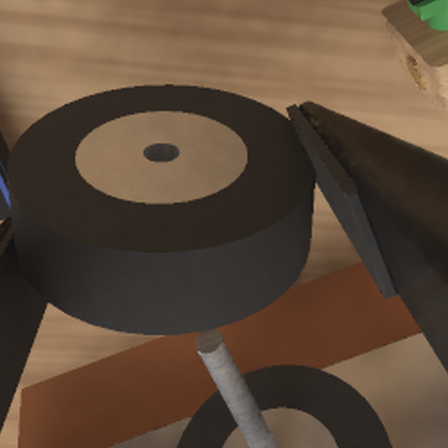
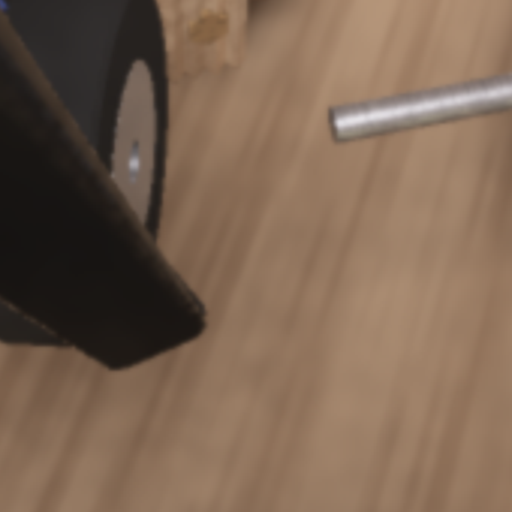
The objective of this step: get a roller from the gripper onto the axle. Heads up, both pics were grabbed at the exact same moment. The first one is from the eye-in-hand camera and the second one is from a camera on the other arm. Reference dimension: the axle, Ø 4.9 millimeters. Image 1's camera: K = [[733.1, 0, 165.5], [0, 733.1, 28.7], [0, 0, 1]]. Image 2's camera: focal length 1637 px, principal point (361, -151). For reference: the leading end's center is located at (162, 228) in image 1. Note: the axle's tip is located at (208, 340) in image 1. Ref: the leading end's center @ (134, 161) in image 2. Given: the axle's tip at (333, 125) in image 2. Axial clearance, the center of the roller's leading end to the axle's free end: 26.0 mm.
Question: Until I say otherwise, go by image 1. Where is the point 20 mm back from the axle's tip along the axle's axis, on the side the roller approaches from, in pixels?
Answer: (168, 263)
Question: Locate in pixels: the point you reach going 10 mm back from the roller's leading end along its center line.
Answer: (161, 175)
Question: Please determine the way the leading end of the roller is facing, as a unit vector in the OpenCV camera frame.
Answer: [0.01, 0.93, 0.38]
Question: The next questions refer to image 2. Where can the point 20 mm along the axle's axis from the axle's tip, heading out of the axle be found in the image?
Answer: (182, 154)
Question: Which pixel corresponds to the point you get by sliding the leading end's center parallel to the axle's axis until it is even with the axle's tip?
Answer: (329, 124)
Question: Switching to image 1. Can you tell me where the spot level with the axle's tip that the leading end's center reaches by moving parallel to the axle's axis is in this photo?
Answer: (215, 330)
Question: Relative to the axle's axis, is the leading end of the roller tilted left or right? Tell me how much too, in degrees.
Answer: Left, 21°
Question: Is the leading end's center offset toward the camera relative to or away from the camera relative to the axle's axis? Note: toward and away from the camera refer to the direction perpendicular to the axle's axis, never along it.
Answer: Away
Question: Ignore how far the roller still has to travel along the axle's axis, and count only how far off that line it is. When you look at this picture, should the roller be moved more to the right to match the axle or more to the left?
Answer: left
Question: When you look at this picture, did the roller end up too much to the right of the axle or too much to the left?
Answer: right
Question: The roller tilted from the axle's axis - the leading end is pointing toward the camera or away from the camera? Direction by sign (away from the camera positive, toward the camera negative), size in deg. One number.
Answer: 0
